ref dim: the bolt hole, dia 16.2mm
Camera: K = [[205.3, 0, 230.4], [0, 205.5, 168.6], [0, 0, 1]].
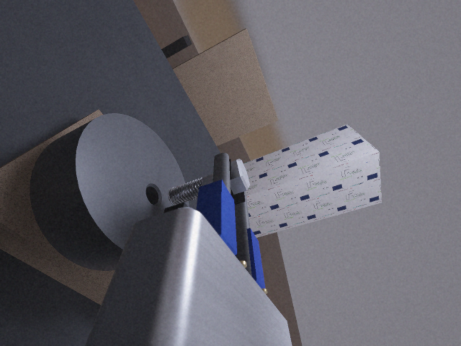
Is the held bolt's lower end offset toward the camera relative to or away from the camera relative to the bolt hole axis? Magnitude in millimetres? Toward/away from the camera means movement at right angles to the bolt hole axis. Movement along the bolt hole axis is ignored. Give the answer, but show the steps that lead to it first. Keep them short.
Tip at (172, 196), bolt hole at (154, 194)
Gap along the axis ≈ 11.8 mm
Pushed straight in, it lands at (161, 201)
Its miss has a component of 4.6 px away from the camera
Scale that way ≈ 0.7 px/mm
Offset = 4.6 / 0.7 = 6.6 mm
Answer: Away, 6.6 mm

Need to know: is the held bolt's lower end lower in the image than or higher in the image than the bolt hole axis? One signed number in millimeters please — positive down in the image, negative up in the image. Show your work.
Tip at (172, 196), bolt hole at (154, 194)
Gap along the axis ≈ 11.8 mm
Pushed straight in, it lands at (161, 201)
Its miss has a component of 8.7 px down in the image
Scale that way ≈ 1.15 px/mm
Offset = 8.7 / 1.15 = 7.6 mm
Answer: 7.6

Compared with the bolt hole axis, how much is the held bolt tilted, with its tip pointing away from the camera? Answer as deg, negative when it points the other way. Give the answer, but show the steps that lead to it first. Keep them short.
If it were straight, the held bolt would be seen about 59° from end-on
It's seen about 60° from end-on
Its back end leans 60 - 59 = 1° away from the camera, so its tip points toward the camera
Answer: -1
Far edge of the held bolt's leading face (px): (176, 195)
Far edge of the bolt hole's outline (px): (159, 192)
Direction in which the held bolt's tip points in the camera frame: [-0.93, 0.31, 0.22]
